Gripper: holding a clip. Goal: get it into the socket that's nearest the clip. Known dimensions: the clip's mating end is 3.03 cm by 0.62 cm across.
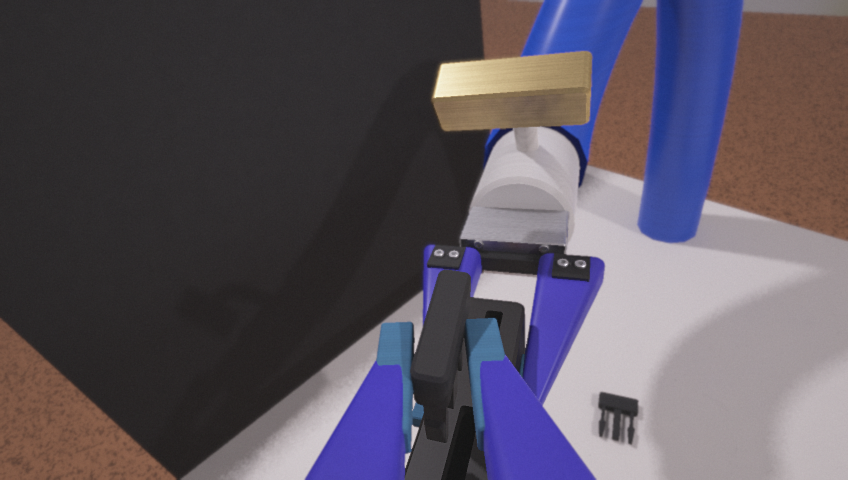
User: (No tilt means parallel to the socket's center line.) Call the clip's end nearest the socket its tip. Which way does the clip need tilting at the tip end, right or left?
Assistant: Right

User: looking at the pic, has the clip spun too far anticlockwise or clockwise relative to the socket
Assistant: anticlockwise

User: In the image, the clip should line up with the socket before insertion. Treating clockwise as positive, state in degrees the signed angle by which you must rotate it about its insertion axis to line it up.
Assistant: +2°

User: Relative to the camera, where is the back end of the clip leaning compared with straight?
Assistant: Toward the camera

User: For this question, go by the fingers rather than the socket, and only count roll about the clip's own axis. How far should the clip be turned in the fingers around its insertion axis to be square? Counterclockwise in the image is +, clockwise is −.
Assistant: 15°

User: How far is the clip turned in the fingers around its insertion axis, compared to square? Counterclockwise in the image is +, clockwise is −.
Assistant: -15°

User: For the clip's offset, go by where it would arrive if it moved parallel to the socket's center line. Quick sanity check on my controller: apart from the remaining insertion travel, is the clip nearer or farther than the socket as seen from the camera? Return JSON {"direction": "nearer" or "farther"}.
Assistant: {"direction": "farther"}

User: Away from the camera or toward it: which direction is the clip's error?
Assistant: Away from the camera.

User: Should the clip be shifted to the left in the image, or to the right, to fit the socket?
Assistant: It should be shifted to the right.

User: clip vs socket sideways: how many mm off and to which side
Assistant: 2.1 mm, left
